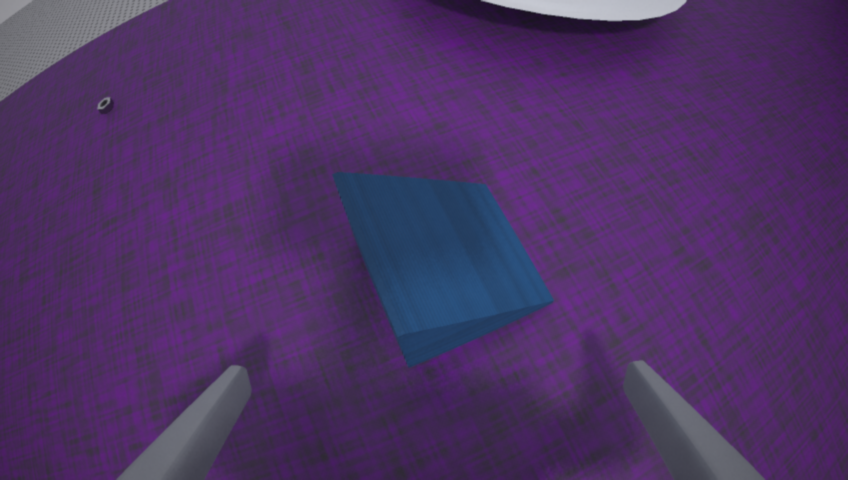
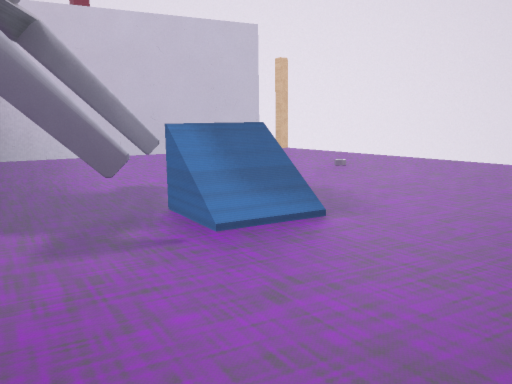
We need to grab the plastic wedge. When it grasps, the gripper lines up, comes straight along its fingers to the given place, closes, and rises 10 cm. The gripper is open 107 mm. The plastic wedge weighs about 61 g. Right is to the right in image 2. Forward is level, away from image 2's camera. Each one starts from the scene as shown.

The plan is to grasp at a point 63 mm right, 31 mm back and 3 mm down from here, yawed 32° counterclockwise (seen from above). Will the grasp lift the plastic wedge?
No

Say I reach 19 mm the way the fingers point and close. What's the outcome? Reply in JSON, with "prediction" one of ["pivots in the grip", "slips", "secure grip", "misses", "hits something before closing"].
{"prediction": "slips"}
